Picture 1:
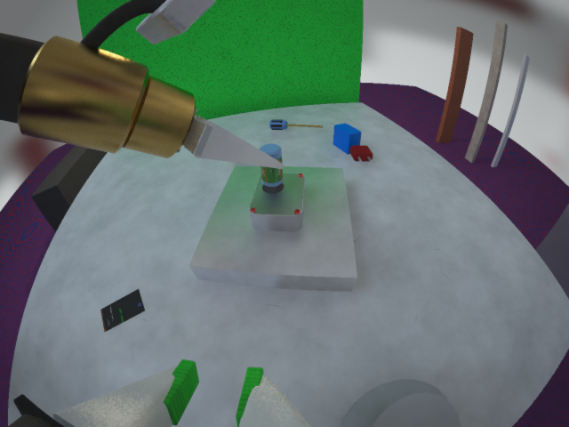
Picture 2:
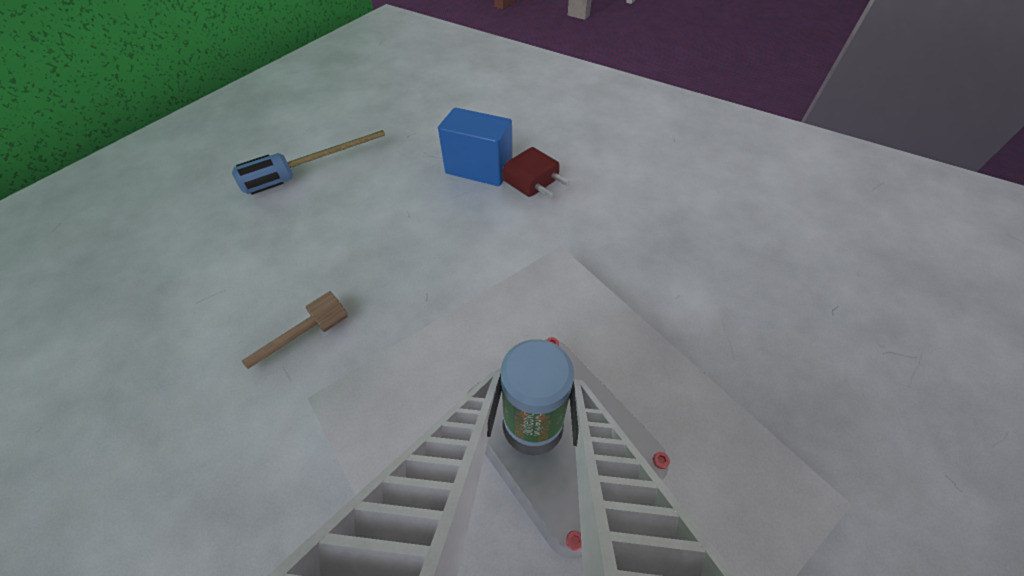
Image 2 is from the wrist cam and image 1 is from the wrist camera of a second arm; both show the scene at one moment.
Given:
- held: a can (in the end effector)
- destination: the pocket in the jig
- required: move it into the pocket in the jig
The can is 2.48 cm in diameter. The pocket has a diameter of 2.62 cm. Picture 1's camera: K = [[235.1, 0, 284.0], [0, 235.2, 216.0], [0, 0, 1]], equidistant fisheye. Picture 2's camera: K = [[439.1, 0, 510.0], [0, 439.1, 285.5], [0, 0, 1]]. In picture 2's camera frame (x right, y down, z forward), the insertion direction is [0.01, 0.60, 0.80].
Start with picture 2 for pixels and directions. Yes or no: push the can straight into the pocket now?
Yes. It's lined up and straight, so slide it straight in.
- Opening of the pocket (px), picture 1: [273, 186]
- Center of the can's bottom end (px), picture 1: [272, 181]
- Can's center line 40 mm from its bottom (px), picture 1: [270, 151]
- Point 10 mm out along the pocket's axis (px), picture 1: [272, 179]
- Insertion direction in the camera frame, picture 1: [0.05, 0.72, 0.69]
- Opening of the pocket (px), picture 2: [533, 423]
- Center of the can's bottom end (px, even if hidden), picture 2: [533, 417]
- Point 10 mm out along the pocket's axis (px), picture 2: [533, 415]
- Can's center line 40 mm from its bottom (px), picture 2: [537, 374]
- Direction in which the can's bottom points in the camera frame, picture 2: [0.01, 0.61, 0.79]
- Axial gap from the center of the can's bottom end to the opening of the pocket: 7.4 mm
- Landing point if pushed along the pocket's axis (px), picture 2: [533, 423]
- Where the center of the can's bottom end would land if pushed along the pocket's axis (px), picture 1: [273, 186]
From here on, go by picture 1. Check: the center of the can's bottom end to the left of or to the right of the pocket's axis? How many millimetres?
0.0 mm
